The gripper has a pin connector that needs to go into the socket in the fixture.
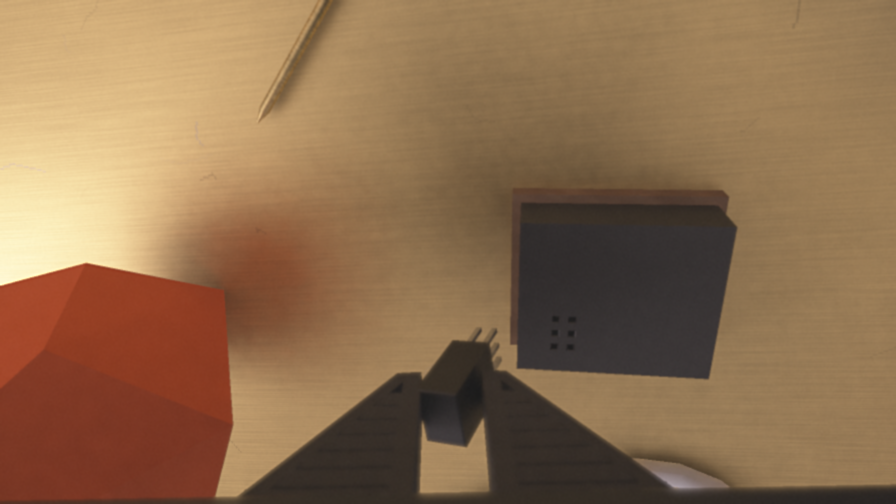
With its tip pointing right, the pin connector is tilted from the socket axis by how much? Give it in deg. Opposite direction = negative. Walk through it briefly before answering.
Tip at (489, 343)
20 mm back along its center line: (453, 399)
If it were straight, that would be at (482, 404)
The difference has a component of 29.7 px left
At about 5.39 px/mm, that's 29.7 / 5.39 = 5.5 mm
Its rear end leans asin(5.5 / 20) = 16° that way, so its tip points right
Final answer: 16
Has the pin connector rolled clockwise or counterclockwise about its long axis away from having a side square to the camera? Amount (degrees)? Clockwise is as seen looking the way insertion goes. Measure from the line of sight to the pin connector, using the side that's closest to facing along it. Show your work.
Across its tip, its midline runs from (479, 343) to (499, 344)
Square to the camera, that would run from (480, 337) to (498, 349)
So it's rolled about 36° counterclockwise
Final answer: 36 deg counterclockwise
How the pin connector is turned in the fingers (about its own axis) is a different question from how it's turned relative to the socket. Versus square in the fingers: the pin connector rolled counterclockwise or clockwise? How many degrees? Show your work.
Across its tip, its midline runs from (479, 343) to (499, 344)
Square in the fingers, that would run from (479, 341) to (499, 346)
So it's rolled about 9° counterclockwise
Final answer: 9 deg counterclockwise
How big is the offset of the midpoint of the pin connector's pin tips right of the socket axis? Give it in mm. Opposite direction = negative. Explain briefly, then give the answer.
Tip at (489, 343), socket at (563, 333)
Gap along the axis ≈ 5.5 mm
Pushed straight in, it lands at (490, 330)
Its miss has a component of 72.5 px left
Scale that way ≈ 4.57 px/mm
Offset = 72.5 / 4.57 = 15.9 mm
Final answer: -15.9
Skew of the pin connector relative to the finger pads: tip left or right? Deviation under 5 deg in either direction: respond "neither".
right
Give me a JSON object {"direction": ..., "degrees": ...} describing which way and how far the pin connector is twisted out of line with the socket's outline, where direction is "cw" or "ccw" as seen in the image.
{"direction": "ccw", "degrees": 9}
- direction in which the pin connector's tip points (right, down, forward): [0.41, -0.38, 0.83]
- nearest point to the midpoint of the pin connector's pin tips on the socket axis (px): (564, 347)
